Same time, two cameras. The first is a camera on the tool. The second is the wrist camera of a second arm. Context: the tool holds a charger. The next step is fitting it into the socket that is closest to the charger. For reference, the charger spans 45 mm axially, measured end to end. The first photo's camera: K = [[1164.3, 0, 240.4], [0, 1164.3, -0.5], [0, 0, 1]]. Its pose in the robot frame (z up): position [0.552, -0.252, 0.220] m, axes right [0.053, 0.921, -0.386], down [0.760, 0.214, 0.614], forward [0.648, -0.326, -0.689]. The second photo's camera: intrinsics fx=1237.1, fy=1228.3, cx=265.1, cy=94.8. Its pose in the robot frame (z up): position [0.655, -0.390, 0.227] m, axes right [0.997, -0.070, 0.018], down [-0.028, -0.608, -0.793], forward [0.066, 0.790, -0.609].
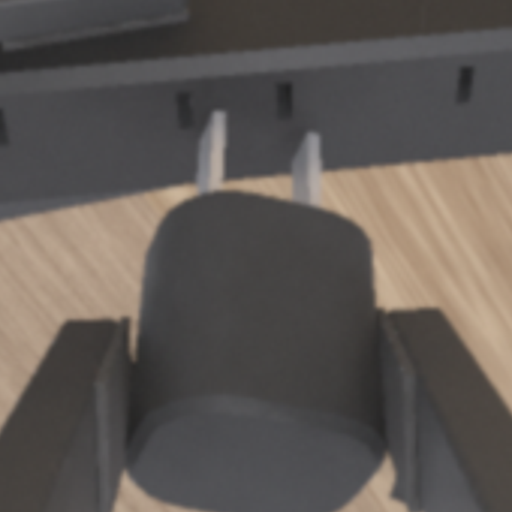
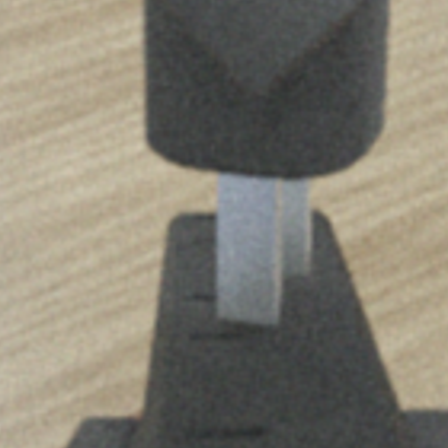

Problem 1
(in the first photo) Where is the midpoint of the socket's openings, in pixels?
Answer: (234,106)
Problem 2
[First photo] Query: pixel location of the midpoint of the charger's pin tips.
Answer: (259,136)
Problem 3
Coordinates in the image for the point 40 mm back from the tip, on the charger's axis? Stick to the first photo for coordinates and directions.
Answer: (253,424)
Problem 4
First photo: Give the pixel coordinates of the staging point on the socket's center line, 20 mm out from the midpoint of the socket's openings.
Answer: (251,229)
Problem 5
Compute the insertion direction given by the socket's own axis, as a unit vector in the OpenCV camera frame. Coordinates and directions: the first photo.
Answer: [-0.10, -0.64, 0.76]
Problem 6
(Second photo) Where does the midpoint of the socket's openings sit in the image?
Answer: (220,315)
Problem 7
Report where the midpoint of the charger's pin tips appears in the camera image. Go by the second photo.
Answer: (265,296)
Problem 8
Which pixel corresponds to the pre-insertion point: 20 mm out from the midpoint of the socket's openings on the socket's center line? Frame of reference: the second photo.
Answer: (216,134)
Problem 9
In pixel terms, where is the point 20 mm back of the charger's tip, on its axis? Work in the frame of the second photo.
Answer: (267,124)
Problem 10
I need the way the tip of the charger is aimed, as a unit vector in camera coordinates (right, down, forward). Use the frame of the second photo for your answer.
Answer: [-0.01, 0.96, 0.28]
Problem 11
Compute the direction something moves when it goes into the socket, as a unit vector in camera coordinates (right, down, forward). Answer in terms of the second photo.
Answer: [0.02, 0.99, 0.16]
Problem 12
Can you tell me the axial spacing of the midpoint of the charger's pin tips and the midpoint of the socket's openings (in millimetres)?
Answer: 1.0 mm
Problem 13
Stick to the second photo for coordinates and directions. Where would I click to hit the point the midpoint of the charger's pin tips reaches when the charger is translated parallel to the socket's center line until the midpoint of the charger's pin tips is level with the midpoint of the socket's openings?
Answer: (265,305)
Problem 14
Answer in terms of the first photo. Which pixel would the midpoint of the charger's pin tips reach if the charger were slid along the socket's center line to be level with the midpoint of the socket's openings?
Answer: (258,130)
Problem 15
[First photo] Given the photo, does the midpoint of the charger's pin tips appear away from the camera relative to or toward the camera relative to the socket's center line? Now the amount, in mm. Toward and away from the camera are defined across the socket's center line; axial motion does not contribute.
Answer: Away, 5.1 mm
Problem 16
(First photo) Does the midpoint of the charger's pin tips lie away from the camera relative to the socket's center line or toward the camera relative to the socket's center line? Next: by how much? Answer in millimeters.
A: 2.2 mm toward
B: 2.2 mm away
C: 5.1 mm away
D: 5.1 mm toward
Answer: C
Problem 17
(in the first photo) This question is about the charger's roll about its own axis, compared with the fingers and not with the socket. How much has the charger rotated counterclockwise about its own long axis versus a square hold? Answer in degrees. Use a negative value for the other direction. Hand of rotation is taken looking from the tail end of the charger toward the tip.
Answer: -19.0
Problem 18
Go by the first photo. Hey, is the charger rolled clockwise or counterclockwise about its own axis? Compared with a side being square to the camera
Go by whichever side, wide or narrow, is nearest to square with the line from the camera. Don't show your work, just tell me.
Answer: Clockwise
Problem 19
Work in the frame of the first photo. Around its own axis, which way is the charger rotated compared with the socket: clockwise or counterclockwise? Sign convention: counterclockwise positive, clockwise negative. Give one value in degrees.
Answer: -18.9
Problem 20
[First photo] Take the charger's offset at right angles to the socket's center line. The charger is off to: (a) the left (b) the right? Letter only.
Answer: b
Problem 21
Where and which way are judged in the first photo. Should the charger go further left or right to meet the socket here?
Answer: left
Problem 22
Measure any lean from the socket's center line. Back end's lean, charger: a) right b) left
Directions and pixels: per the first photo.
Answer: b
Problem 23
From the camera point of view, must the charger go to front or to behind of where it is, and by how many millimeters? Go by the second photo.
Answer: To front, 3.1 mm
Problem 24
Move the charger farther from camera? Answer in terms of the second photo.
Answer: No
